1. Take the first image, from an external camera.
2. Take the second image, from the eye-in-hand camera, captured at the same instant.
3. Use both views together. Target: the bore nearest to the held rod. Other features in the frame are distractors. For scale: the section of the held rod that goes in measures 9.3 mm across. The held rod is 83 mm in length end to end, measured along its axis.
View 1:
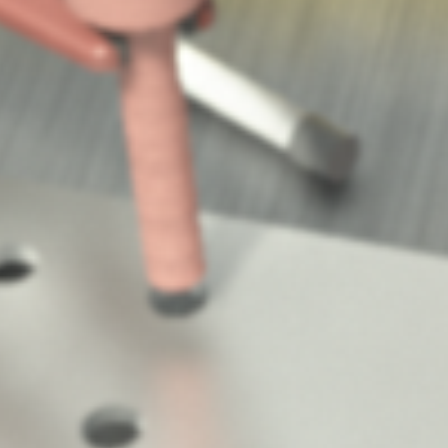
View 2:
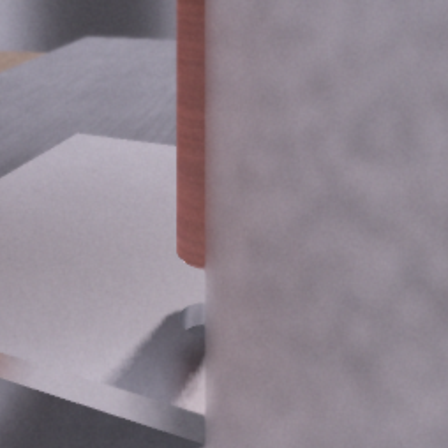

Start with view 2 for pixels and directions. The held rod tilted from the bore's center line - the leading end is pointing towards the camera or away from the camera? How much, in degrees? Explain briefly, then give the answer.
Leading end at (206, 257)
30 mm back along its center line: (206, 65)
If it were straight, that would be at (204, 66)
The difference has a component of 0.2 px away from the camera
At about 1.15 px/mm, that's 0.2 / 1.15 = 0.2 mm
Its back end leans asin(0.2 / 30) = 0° that way
So: 0°
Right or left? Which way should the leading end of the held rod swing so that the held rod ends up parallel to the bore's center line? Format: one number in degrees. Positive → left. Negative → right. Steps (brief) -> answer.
Leading end at (206, 257)
30 mm back along its center line: (206, 65)
If it were straight, that would be at (204, 66)
The difference has a component of 1.5 px right
At about 6.43 px/mm, that's 1.5 / 6.43 = 0.2 mm
Its back end leans asin(0.2 / 30) = 0° that way
So: 0
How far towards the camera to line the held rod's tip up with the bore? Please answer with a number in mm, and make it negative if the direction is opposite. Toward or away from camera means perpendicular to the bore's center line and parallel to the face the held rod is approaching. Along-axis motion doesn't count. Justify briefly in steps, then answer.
View 2: leading end at (206, 257), bore at (211, 319)
View 1: leading end at (177, 272), bore at (178, 297)
Let g be the gap along the axis, d the offset away from view 2's camera, and s the offset to the right in view 2
s ≈ -0.7 mm
In view 2 it looks 8.4 mm out along the axis: 0.87 g + 0.49 d = 8.4
In view 1 it looks 3.9 mm out along the axis: 0.72 g - 0.68 d + 0.11 s = 3.9
Solving: g = 8.1 mm, d = 2.7 mm
So: 2.7
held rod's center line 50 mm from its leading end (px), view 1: (142, 24)
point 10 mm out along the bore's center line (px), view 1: (172, 252)
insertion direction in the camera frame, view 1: [0.03, 0.69, 0.72]
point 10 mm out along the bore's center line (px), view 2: (210, 253)
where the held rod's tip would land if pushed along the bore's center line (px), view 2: (206, 309)
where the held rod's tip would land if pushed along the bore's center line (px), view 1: (181, 309)
